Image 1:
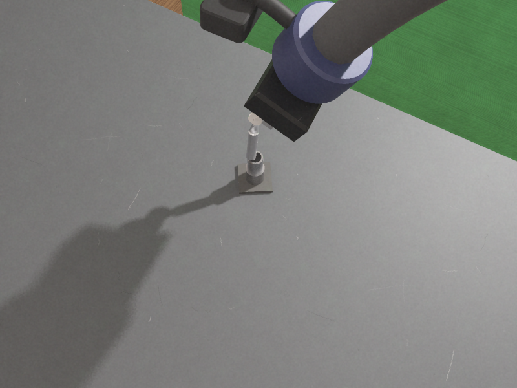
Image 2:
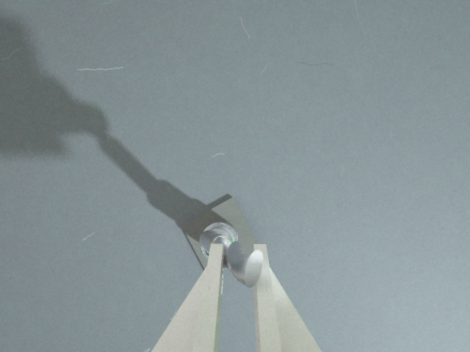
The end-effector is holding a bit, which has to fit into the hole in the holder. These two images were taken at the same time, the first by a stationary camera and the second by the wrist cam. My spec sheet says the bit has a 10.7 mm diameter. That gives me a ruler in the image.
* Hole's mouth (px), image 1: (255,157)
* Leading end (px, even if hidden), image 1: (250,157)
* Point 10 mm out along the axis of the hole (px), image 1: (255,152)
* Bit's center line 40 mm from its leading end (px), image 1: (253,130)
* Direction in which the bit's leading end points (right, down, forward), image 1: [-0.09, 0.65, 0.75]
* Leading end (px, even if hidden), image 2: (209,240)
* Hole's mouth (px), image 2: (216,246)
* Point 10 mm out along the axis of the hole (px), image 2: (215,248)
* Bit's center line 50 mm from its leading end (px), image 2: (227,252)
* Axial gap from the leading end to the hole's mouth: 2 mm
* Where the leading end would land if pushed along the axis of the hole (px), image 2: (209,239)
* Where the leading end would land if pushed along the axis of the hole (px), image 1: (250,158)

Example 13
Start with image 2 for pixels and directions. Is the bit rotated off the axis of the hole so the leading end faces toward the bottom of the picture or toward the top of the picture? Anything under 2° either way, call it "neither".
neither

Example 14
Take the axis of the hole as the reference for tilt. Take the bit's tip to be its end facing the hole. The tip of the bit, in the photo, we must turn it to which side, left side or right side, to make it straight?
right

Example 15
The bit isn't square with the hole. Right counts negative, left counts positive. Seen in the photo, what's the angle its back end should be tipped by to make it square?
13°

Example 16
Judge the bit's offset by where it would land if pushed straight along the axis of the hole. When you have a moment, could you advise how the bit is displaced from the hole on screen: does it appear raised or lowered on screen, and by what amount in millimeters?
Raised, 3 mm

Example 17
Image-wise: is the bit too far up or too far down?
Too far up

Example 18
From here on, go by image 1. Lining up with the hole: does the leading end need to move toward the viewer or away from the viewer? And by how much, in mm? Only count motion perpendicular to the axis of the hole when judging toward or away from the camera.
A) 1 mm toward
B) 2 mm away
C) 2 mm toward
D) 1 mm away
B

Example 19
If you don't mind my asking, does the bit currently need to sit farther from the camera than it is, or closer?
farther

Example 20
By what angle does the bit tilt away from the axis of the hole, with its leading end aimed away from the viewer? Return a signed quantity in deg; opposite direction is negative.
-12

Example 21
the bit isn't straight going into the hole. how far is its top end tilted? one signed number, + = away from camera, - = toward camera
+12°
